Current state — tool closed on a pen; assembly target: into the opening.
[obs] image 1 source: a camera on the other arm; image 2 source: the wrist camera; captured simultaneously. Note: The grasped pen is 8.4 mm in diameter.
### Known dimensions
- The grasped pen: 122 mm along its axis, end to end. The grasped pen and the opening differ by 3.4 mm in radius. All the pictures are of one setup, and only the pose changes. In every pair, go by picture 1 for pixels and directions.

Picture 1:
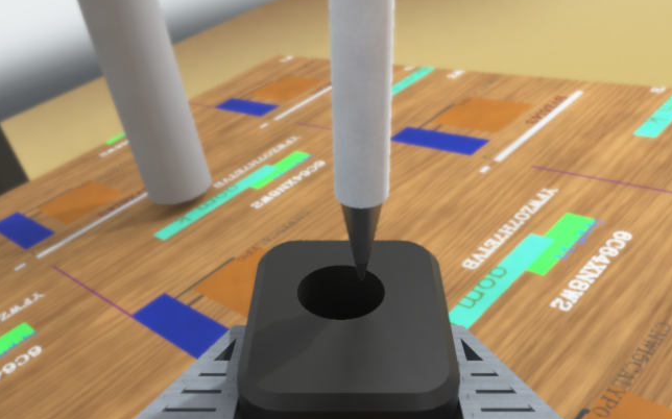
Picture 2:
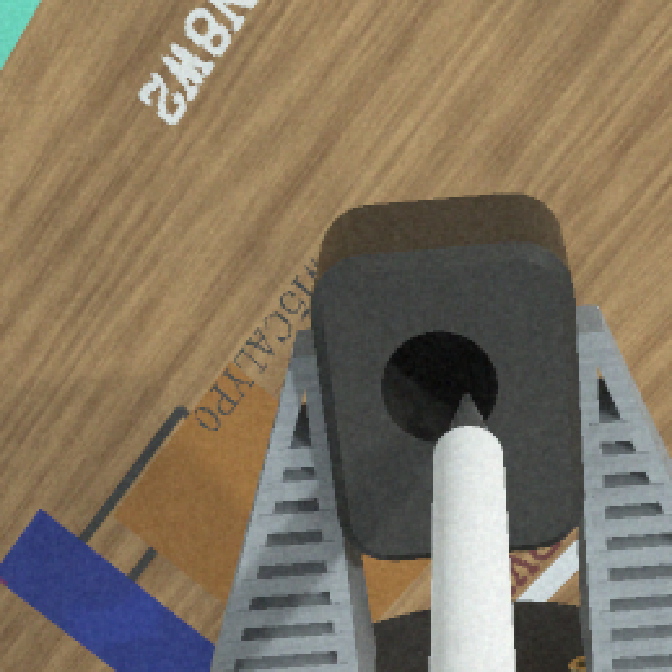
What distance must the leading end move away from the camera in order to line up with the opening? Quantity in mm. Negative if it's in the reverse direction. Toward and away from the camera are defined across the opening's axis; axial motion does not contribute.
0.3
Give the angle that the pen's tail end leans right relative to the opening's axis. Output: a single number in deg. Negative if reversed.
-1

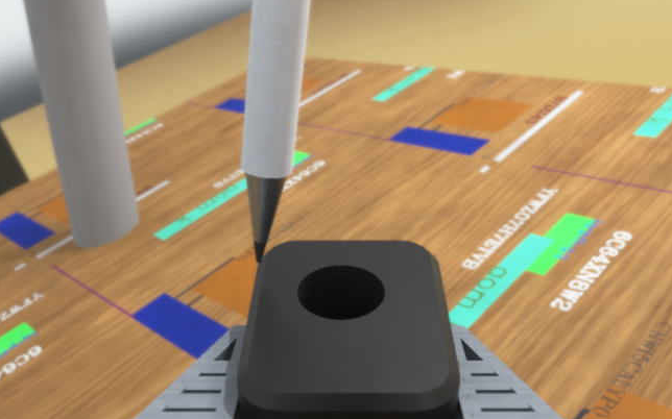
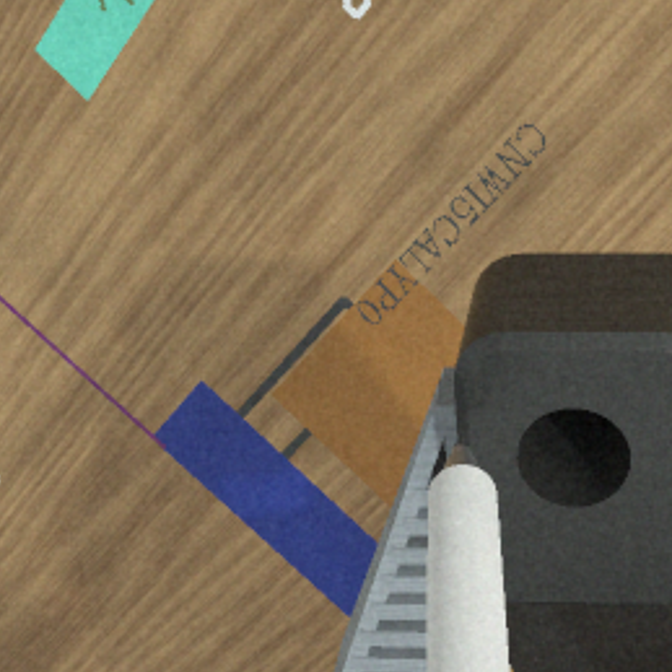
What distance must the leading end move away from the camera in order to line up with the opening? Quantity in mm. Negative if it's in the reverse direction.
-5.8
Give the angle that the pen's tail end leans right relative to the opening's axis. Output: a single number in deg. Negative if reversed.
8
